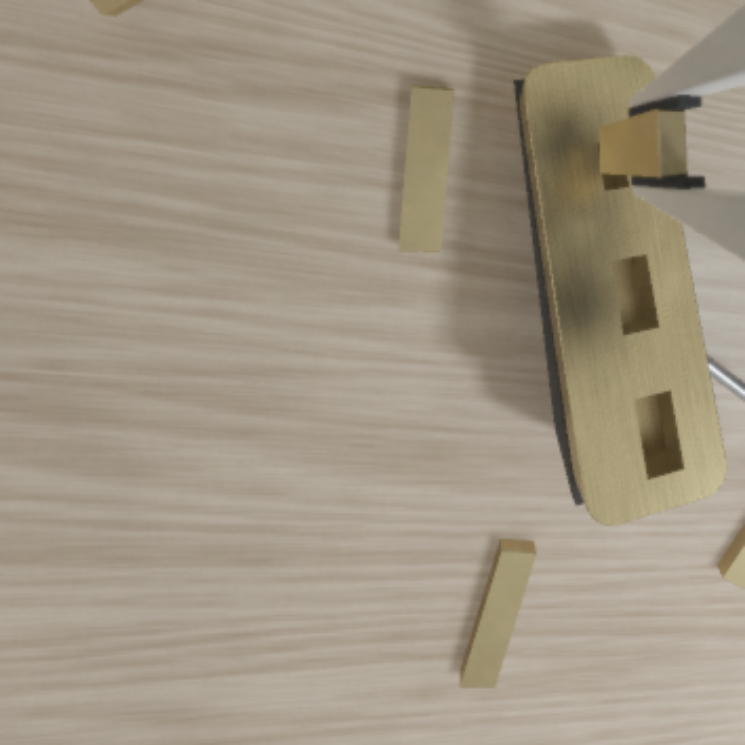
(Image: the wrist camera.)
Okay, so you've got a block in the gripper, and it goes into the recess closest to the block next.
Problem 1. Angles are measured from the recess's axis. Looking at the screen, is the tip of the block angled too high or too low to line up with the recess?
Too high

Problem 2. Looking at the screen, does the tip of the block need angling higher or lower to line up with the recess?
Lower

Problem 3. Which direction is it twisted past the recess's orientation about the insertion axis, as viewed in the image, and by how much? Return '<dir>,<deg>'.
clockwise,6

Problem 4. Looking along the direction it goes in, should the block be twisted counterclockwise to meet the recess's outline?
Yes.

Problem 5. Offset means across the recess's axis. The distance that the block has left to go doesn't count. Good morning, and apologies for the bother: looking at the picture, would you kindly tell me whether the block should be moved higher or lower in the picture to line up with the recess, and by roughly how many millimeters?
Lower, by 2.7 mm

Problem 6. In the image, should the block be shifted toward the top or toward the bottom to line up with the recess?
Toward the bottom

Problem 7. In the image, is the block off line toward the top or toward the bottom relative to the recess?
Toward the top

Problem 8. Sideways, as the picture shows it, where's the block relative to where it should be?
Too far left
